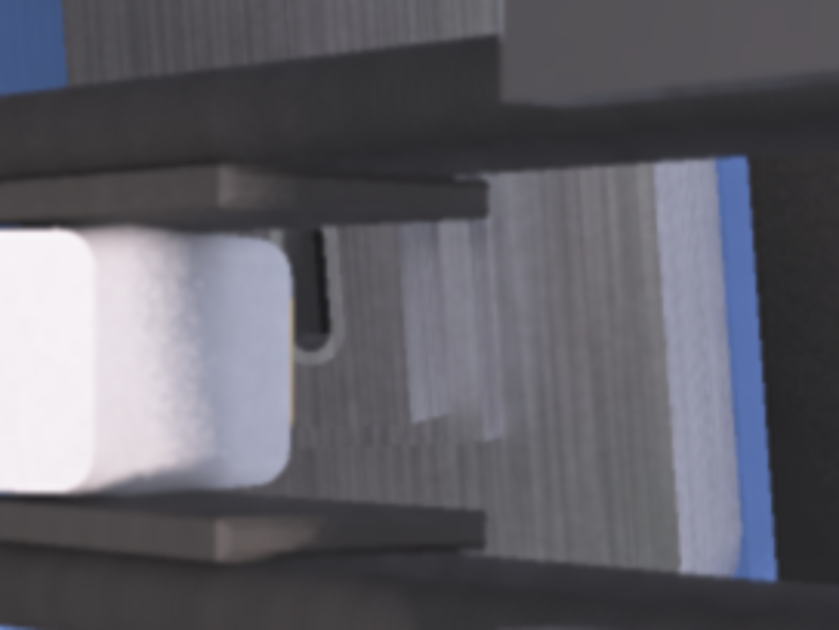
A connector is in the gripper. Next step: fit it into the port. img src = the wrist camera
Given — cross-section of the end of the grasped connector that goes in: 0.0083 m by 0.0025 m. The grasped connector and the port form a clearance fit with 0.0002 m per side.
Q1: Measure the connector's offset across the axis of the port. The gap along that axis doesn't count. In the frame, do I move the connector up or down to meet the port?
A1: up
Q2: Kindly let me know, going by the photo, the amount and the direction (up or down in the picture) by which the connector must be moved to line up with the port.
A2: Up, 4 mm
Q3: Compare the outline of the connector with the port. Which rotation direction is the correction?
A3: Counterclockwise
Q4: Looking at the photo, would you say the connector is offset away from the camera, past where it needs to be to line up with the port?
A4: No
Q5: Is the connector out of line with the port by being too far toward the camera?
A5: Yes
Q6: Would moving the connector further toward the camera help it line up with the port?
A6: No
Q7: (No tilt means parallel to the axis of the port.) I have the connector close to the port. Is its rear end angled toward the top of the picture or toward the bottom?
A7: Top
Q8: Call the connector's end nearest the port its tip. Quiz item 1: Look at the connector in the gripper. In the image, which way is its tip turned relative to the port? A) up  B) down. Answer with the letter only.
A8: B
